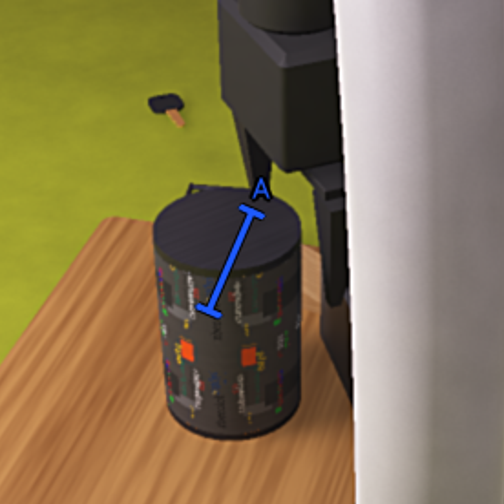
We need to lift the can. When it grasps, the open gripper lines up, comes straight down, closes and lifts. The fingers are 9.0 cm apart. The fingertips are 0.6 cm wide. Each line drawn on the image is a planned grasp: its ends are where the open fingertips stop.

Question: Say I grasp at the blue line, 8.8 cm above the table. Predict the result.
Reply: It's held firmly, and lifts cleanly.
